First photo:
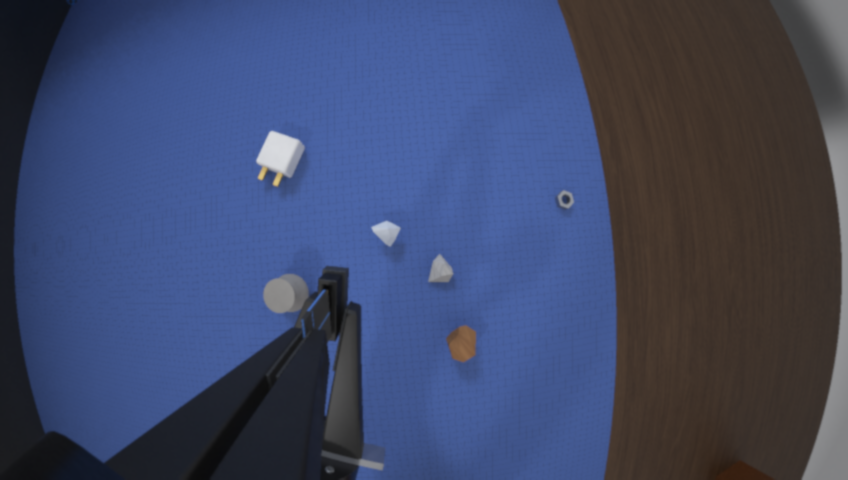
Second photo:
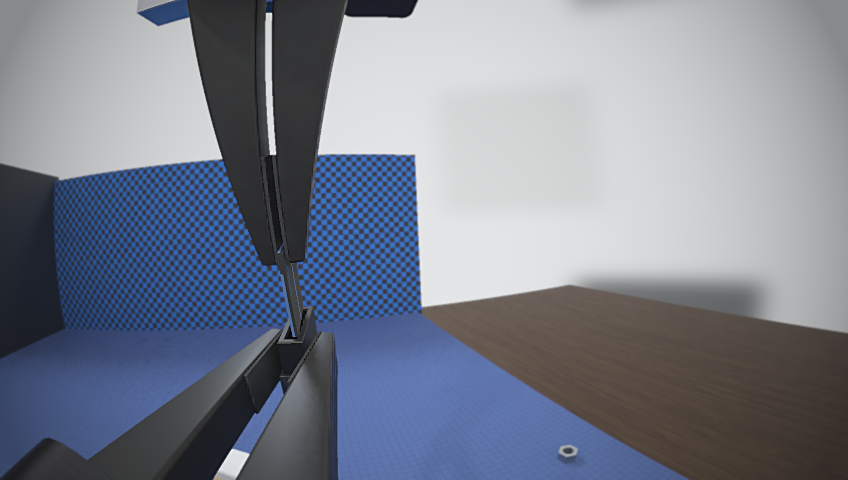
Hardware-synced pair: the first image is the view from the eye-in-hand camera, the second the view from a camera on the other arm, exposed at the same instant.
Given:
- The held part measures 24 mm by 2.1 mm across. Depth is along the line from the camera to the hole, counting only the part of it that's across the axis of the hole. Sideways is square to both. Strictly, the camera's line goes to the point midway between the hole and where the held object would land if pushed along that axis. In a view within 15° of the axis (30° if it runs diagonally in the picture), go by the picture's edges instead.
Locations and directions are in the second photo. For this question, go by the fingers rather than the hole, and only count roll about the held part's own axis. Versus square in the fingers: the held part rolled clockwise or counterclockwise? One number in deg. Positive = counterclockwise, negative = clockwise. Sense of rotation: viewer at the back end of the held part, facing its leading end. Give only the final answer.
-1

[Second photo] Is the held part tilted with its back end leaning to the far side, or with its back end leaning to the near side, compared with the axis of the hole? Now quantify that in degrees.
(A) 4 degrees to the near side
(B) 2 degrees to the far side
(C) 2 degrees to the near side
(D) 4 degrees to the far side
A

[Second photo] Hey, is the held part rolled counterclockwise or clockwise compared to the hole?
Counterclockwise
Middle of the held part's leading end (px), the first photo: (327, 313)
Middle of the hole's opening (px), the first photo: (326, 311)
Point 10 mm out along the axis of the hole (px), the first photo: (321, 318)
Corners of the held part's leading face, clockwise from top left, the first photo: (323, 289), (328, 289), (331, 335), (327, 335)
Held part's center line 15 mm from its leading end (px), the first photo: (318, 327)
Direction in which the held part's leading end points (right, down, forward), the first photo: [0.00, -0.22, 0.98]
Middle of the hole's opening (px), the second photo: (297, 322)
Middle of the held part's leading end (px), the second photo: (298, 320)
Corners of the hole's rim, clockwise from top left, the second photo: (297, 309), (306, 308), (296, 338), (285, 338)
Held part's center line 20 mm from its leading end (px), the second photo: (290, 273)
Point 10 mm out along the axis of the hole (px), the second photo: (293, 298)
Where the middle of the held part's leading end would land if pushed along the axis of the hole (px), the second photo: (299, 322)
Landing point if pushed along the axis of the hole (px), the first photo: (328, 312)

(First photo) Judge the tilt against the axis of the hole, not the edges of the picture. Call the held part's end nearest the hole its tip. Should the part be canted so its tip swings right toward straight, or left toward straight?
Left

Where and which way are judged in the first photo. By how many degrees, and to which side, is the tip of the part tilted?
2° to the right
